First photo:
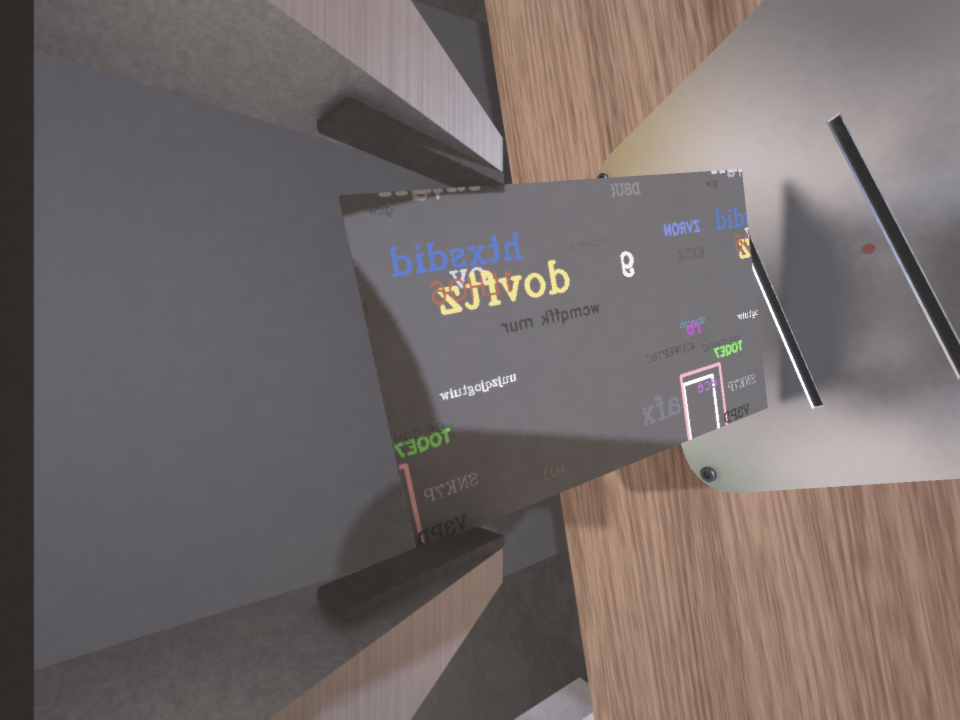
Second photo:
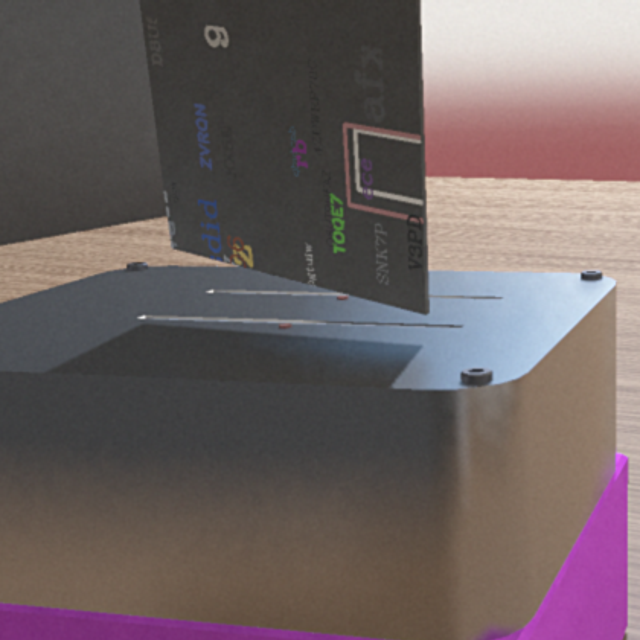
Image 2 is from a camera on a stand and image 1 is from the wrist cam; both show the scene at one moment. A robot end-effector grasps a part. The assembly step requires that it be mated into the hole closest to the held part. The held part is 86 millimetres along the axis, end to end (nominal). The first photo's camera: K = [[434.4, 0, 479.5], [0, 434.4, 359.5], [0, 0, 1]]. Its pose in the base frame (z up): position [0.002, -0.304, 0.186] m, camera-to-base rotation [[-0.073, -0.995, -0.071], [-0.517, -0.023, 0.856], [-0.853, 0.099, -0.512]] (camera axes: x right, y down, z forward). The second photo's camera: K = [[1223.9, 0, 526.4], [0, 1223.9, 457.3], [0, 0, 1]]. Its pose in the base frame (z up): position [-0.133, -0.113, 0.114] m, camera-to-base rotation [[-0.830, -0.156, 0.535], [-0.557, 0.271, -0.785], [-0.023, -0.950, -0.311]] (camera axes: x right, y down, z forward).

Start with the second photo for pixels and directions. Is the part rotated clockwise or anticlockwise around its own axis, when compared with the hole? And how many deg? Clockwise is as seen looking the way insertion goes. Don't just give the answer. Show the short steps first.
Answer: Across its tip, its midline runs from x=179, y=250 to x=420, y=313
Matched to the hole, that would run from x=145, y=265 to x=446, y=295
So it's rolled about 19° clockwise
Answer: 19° clockwise
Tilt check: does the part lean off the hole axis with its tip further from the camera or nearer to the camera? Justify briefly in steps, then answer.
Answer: If it were straight, the part would be seen about 81° from end-on
It's seen about 71° from end-on
Its rear end leans 81 - 71 = 10° nearer to the camera, so its tip points further from the camera
Answer: further
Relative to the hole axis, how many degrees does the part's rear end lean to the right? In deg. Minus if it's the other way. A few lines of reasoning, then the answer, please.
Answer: Tip at x=292, y=279
30 mm back along its center line: x=276, y=85
If it were straight, that would be at x=275, y=81
The difference has a component of 0.1 px to the right
At about 6.83 px/mm, that's 0.1 / 6.83 = 0.0 mm
Its rear end leans asin(0.0 / 30) = 0° that way
Answer: 0
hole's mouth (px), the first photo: x=768, y=292
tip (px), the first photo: x=753, y=292
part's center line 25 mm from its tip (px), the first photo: x=674, y=311
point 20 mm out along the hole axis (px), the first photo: x=720, y=294
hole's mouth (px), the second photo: x=296, y=321
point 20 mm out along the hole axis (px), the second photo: x=285, y=194
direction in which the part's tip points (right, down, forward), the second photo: [-0.01, 0.88, 0.47]
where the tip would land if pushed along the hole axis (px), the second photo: x=295, y=321
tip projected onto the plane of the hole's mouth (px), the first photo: x=769, y=291
